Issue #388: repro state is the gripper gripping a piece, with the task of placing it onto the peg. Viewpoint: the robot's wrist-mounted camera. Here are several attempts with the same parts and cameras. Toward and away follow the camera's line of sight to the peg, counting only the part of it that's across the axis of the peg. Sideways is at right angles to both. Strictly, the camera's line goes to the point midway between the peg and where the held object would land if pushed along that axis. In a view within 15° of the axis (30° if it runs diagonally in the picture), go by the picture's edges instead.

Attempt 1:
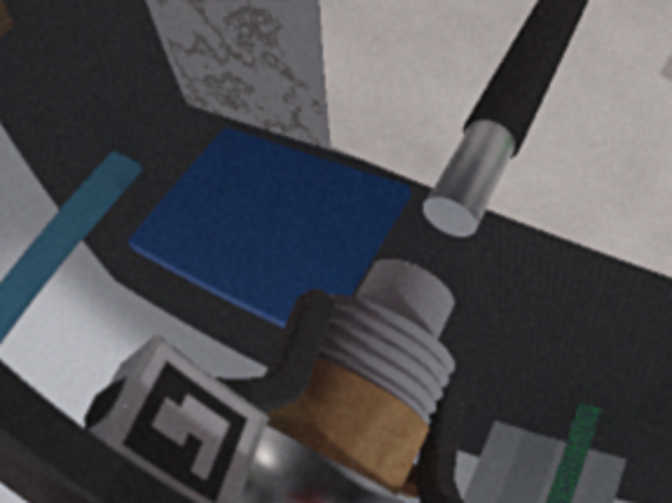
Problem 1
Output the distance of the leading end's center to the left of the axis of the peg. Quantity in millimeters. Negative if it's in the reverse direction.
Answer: 0.0
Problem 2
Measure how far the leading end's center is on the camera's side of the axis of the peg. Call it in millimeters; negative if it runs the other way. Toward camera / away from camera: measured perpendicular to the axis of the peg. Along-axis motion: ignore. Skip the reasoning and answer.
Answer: 0.0
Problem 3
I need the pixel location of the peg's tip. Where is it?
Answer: (449, 217)

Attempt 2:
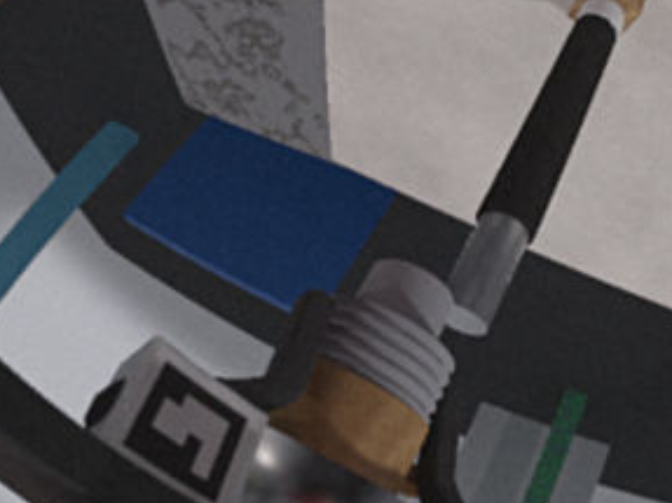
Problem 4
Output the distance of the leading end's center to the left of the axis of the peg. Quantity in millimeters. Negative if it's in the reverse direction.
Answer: +10.8
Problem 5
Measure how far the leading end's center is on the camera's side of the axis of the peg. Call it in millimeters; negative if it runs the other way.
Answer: +7.7
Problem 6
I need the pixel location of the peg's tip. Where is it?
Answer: (460, 319)

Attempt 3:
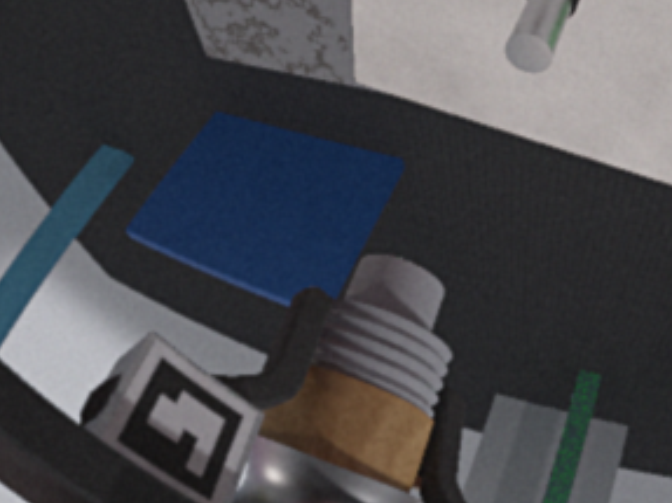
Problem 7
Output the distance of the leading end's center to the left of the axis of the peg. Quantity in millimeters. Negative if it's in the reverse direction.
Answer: +4.8
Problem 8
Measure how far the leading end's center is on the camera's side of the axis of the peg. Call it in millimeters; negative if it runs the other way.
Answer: -9.7
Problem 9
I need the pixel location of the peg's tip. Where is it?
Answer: (528, 53)

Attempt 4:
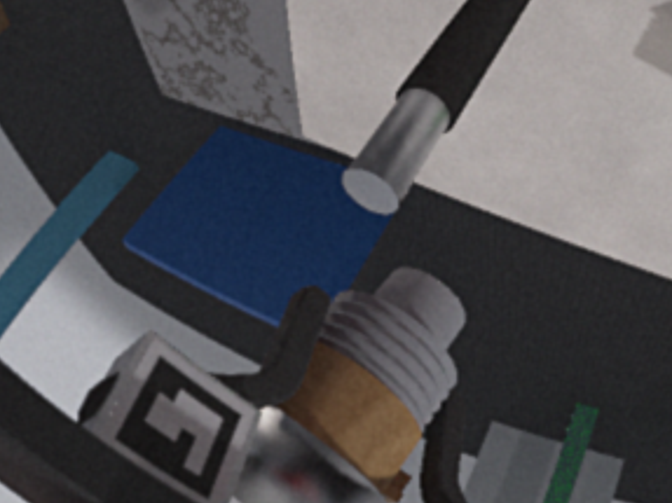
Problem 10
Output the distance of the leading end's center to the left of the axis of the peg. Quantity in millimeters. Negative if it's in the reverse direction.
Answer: -19.1
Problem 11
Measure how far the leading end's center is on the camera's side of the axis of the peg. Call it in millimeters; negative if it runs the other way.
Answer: -8.6
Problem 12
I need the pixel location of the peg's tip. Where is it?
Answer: (370, 192)

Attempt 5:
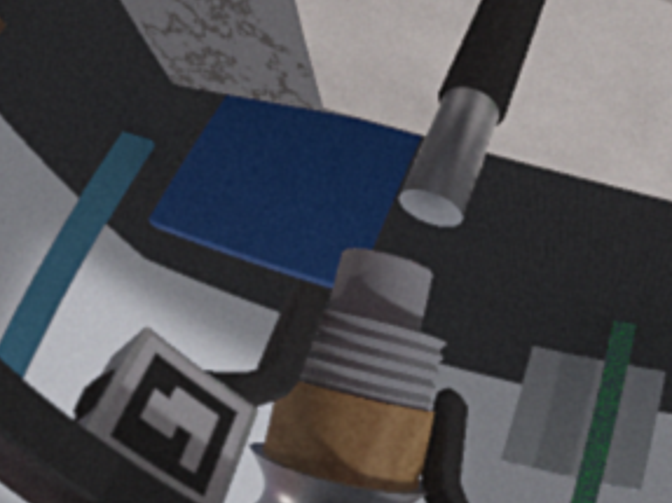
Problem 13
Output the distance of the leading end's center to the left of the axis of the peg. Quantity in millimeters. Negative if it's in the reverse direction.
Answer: +3.5
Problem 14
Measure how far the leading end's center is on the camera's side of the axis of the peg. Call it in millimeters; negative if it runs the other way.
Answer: -7.0
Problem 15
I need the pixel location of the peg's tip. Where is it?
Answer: (430, 208)

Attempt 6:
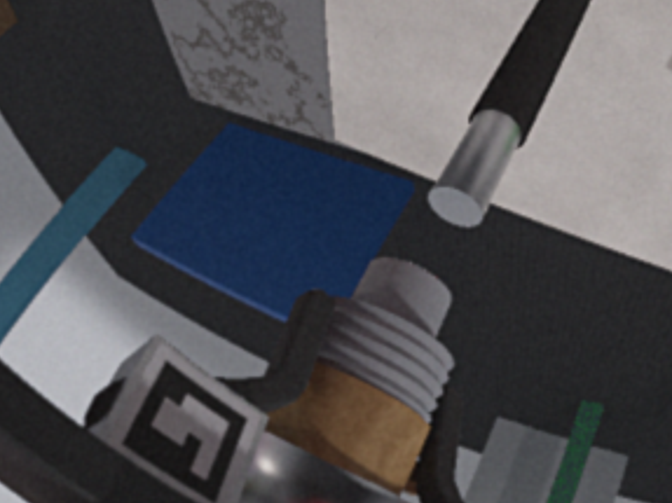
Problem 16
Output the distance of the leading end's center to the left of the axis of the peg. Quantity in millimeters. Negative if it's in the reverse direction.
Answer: +0.7
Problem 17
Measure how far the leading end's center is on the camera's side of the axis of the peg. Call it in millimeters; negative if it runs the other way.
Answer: -1.5
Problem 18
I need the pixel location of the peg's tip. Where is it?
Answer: (455, 207)

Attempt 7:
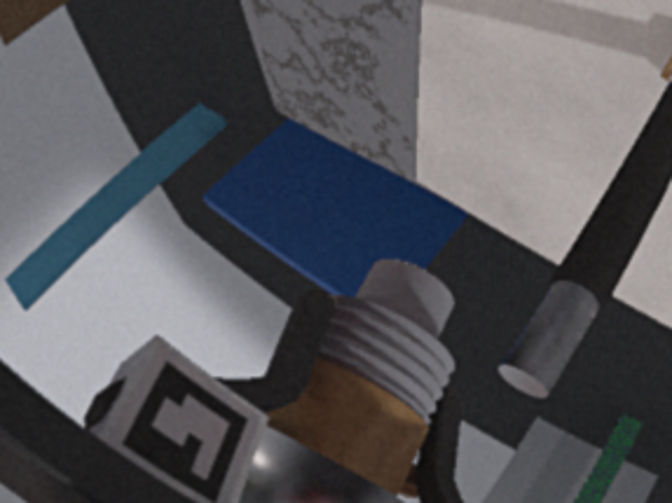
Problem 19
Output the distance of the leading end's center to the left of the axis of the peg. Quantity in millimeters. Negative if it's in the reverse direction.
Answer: +28.3
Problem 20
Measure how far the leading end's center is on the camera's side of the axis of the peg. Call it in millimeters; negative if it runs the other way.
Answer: +15.1
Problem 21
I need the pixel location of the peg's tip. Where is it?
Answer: (523, 381)

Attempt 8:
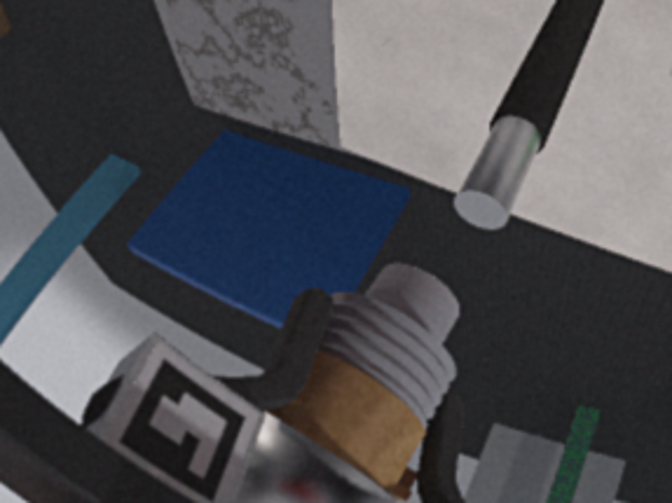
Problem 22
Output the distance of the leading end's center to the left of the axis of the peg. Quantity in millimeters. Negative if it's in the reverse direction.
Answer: +3.3
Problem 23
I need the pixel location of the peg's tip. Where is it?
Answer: (480, 210)
